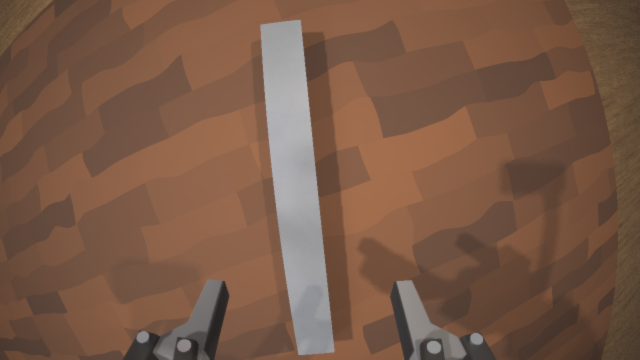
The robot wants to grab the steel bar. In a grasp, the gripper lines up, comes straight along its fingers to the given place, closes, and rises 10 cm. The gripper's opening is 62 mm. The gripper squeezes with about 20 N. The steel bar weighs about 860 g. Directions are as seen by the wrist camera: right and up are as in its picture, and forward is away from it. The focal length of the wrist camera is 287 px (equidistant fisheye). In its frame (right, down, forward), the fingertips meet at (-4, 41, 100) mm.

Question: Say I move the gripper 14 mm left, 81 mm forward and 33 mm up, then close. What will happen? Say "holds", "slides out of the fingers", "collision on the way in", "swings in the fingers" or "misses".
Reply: holds

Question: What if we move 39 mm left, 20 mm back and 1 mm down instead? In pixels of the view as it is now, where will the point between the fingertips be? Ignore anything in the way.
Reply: (187, 309)

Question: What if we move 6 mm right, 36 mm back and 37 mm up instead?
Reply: (328, 197)

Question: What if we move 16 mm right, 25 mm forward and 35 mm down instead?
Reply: (344, 337)
